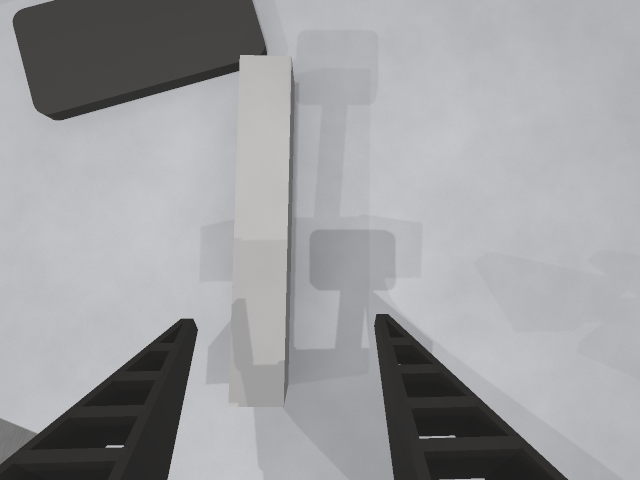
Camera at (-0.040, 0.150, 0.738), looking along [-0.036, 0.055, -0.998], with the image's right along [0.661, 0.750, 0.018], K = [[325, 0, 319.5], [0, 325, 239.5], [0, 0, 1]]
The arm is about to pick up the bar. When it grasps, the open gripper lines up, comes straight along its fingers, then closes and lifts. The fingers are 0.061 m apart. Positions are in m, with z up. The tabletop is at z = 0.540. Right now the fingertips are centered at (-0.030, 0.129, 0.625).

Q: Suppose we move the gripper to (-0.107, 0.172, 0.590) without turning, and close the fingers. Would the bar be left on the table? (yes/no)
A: yes

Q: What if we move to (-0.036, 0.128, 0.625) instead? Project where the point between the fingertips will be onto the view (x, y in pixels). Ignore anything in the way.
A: (273, 310)

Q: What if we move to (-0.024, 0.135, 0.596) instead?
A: (311, 310)

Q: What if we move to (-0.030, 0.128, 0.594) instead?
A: (289, 310)

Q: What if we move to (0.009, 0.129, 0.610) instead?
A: (356, 392)
